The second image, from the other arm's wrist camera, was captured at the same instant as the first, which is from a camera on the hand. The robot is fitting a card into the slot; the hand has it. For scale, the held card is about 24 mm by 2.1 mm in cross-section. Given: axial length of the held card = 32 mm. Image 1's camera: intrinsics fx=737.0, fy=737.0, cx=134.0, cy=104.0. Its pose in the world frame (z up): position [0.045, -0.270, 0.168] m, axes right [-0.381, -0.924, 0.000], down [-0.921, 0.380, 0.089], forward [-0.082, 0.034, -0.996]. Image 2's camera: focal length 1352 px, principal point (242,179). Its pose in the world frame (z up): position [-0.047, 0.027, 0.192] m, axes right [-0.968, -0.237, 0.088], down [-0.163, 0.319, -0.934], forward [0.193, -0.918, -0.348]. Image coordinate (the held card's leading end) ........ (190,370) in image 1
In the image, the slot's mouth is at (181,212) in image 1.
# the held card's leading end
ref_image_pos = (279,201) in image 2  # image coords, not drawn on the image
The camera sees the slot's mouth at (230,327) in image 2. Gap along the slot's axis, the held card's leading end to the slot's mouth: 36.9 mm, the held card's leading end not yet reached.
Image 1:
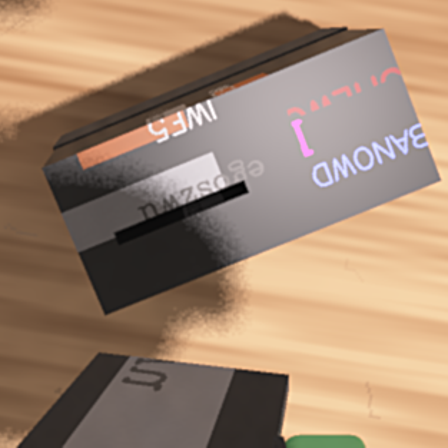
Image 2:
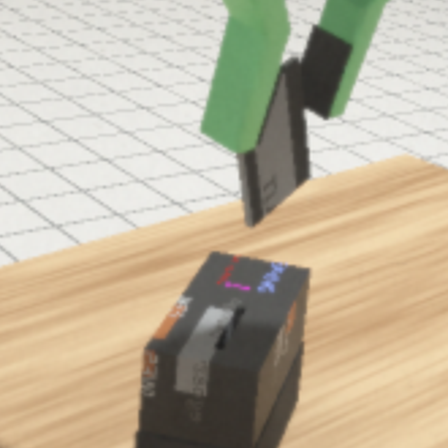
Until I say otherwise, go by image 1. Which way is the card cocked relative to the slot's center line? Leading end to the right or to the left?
Right

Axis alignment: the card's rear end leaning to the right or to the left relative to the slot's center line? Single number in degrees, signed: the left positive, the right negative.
+15

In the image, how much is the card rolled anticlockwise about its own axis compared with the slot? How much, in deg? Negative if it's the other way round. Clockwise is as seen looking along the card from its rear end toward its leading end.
-22

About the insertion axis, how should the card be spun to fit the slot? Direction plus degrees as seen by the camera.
CCW 22°

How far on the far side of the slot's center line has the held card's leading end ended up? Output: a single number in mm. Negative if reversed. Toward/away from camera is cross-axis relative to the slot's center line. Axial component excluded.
+10.7

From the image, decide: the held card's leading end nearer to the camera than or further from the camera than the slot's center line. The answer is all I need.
Further

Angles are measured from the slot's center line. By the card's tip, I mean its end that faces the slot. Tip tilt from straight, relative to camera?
6° away from the camera.
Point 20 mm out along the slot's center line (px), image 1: (189,245)
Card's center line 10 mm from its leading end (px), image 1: (172,405)
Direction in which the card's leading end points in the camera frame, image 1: [0.27, -0.05, 0.96]
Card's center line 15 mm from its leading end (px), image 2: (273,145)
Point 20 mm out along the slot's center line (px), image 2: (237,252)
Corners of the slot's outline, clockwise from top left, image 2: (237,306), (246,308), (222,350), (212,348)
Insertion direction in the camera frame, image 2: [-0.09, 0.93, 0.35]
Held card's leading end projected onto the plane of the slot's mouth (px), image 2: (264,344)
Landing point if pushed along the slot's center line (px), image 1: (174,275)

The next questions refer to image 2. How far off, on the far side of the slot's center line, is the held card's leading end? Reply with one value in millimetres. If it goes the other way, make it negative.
-7.0

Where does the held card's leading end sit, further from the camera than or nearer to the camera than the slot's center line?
Nearer

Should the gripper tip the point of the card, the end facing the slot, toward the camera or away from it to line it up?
Toward the camera

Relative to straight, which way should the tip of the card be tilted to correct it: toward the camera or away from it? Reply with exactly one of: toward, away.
toward
